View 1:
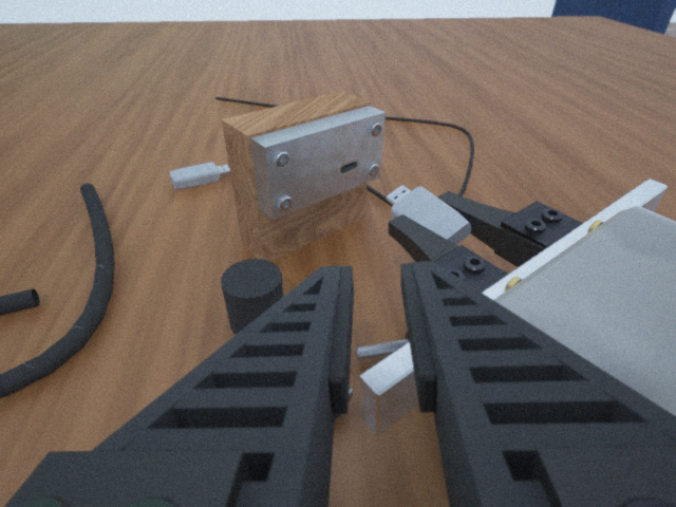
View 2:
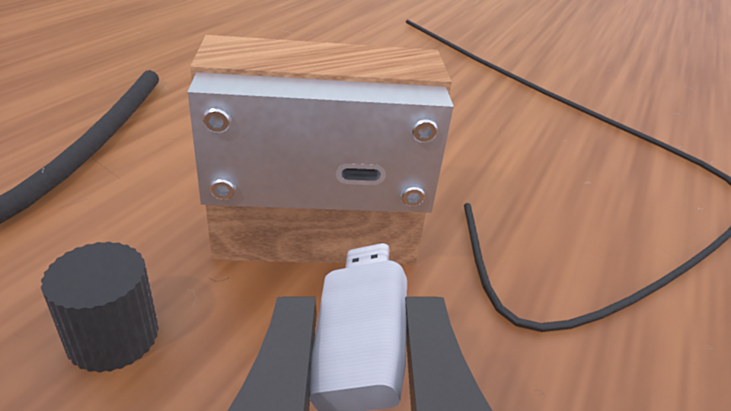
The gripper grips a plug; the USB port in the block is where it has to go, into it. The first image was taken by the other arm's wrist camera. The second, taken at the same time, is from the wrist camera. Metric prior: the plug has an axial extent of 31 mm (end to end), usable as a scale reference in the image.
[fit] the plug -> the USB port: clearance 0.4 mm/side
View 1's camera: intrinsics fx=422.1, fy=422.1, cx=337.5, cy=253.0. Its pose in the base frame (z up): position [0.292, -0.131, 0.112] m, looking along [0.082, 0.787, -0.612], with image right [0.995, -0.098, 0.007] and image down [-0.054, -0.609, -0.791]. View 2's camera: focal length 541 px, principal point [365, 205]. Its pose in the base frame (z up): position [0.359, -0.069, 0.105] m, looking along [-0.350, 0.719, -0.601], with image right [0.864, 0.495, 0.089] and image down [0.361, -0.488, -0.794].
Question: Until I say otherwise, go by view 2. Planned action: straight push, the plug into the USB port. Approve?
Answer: Not yet. Swing the plug's back end 7° to the right, pivoting on its leading end. Roll it 24° clockwise, as seen from its back end. Then slide it straight in.

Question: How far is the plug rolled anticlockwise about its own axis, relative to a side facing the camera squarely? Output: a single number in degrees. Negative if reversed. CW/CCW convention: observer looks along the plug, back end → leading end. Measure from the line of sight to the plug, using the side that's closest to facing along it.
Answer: 23

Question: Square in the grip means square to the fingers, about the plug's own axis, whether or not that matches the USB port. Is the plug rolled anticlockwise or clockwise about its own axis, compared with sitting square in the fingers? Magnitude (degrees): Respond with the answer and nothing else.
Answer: anticlockwise, 20°
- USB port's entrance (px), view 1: [349, 167]
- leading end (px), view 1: [394, 192]
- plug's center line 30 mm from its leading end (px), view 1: [452, 237]
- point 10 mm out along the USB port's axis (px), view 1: [365, 176]
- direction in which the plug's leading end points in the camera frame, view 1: [-0.52, -0.57, 0.64]
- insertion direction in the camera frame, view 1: [-0.63, -0.48, 0.61]
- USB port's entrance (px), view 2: [360, 174]
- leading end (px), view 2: [368, 250]
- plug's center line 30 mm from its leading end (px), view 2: [355, 393]
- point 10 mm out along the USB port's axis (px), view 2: [363, 200]
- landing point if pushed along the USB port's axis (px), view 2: [361, 174]
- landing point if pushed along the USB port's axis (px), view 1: [349, 167]
